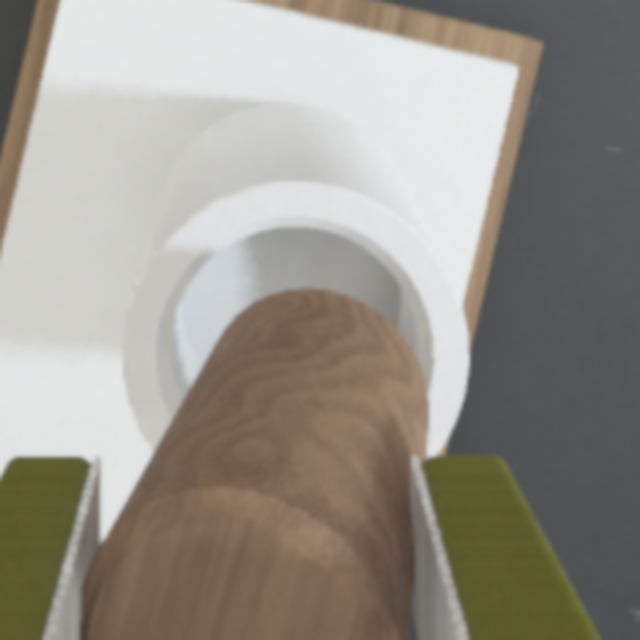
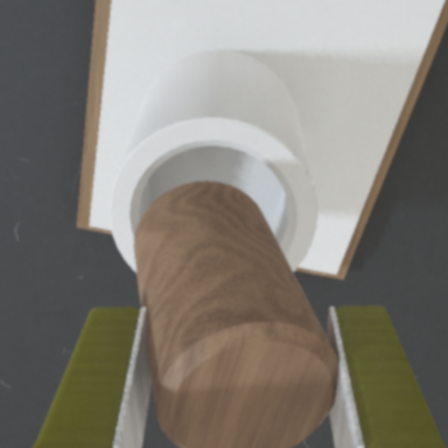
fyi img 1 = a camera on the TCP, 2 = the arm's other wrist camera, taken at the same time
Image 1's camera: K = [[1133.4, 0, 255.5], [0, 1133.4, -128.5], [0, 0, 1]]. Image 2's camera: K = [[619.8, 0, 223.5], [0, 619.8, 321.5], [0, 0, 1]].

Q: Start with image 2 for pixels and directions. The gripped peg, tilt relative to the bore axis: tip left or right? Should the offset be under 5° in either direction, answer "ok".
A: left
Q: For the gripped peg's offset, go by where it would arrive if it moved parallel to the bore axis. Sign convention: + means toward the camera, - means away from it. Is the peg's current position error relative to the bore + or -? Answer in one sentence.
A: The error is +.
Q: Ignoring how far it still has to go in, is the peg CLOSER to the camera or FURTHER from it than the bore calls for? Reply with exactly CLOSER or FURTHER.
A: CLOSER
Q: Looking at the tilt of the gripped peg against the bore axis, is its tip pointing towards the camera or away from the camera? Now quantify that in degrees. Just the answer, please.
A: away, 1°
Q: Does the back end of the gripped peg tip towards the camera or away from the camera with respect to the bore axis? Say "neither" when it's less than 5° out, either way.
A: neither
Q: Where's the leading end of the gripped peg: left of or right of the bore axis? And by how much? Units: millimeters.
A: left, 2.6 mm
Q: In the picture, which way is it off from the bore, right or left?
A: left
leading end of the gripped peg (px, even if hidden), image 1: x=317, y=395
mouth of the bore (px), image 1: x=295, y=355
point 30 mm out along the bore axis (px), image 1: x=304, y=467
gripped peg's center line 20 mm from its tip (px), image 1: x=291, y=474
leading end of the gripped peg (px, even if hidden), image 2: x=200, y=240
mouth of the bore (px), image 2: x=213, y=221
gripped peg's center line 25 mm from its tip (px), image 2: x=220, y=304
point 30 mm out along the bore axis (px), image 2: x=209, y=294
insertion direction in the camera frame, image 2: [0.01, -0.61, 0.79]
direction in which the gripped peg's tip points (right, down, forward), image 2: [-0.18, -0.59, 0.78]
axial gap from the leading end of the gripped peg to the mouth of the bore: 10.2 mm
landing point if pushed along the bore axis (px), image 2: x=202, y=218
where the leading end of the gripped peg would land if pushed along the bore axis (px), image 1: x=313, y=362
